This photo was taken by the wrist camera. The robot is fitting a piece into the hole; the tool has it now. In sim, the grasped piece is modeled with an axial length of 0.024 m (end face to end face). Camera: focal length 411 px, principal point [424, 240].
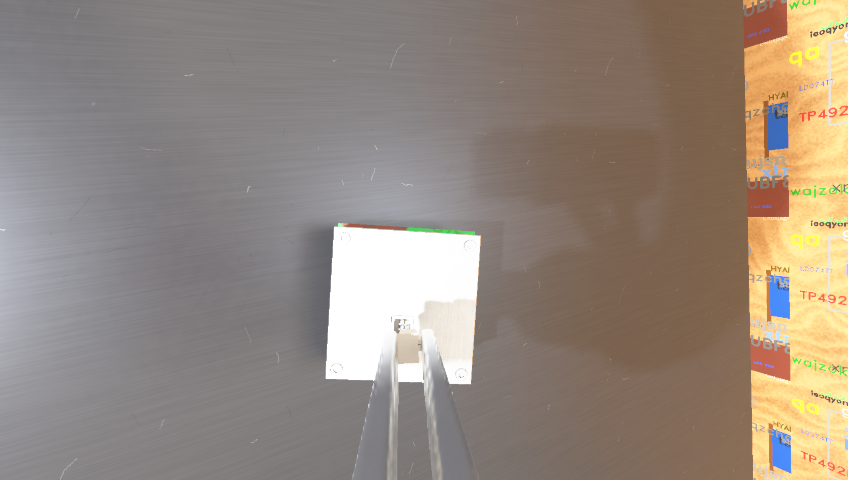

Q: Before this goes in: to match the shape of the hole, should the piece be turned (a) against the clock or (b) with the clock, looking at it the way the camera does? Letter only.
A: b
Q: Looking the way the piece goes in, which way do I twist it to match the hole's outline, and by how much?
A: Clockwise, 6°
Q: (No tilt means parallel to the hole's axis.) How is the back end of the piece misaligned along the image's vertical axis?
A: Tilted up
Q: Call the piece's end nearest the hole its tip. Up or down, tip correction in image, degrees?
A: Up 8°
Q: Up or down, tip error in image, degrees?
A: Down 8°
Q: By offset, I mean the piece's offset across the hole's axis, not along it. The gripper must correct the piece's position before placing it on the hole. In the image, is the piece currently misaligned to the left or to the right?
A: To the right
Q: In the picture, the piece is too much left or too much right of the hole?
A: Too much right
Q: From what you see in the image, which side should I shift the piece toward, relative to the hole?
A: The left
